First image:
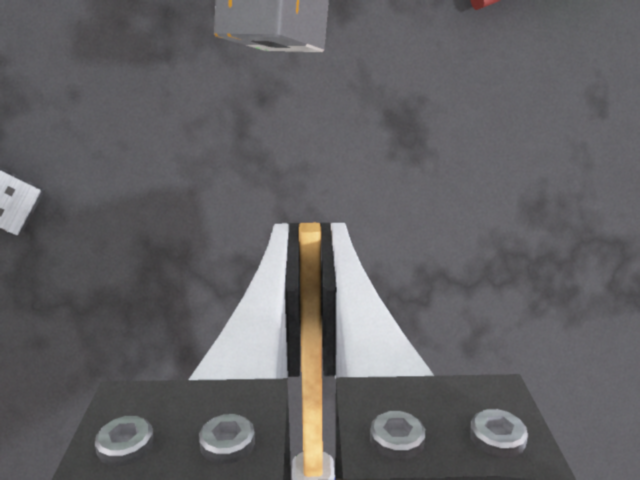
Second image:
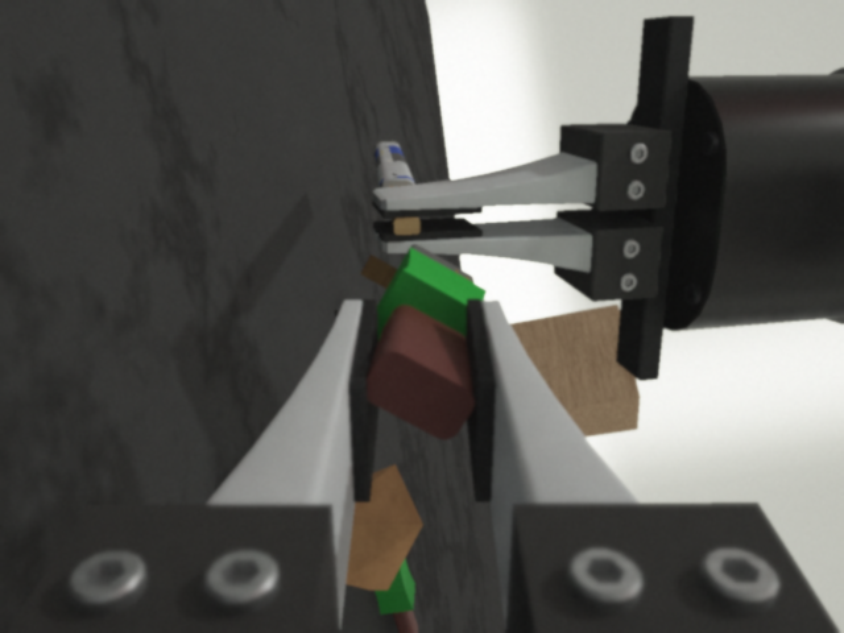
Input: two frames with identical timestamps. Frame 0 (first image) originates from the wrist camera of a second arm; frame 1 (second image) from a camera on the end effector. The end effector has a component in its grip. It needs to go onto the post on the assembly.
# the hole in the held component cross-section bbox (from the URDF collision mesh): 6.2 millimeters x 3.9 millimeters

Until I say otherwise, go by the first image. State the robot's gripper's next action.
Tilt the component's rear end 6° left and 6° closer to the camera, pivoting on its leading end. Turn it 30° counterclockwise, as seen from its rear end. Move the component 5.3 mm right and 2.6 mm farther from the camera. Then slide it straight on.
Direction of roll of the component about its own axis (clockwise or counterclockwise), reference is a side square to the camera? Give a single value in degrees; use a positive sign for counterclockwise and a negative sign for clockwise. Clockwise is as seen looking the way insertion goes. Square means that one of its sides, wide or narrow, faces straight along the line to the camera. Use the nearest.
-34
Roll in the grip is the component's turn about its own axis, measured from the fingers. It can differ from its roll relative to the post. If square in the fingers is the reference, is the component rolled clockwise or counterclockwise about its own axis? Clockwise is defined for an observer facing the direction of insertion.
clockwise
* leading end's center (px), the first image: (270, 44)
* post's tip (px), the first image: (309, 227)
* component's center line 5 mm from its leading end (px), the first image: (273, 7)
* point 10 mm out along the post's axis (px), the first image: (308, 166)
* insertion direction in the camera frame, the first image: [0.01, 0.96, 0.29]
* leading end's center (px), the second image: (430, 285)
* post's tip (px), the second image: (407, 226)
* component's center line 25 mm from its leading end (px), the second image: (427, 314)
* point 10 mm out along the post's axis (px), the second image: (409, 236)
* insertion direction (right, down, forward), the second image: [-0.07, -0.32, 0.95]
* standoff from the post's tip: 28.0 mm
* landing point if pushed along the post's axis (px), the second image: (419, 249)
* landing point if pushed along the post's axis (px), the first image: (276, 232)
